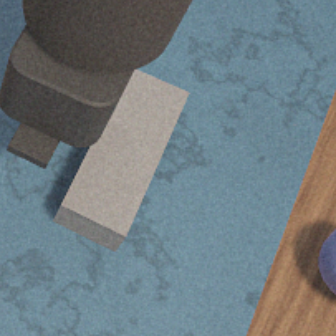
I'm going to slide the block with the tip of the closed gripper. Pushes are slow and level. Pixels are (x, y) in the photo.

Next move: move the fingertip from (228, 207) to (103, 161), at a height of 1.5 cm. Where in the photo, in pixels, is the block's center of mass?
(122, 155)

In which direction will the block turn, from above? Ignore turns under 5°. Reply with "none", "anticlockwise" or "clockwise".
clockwise
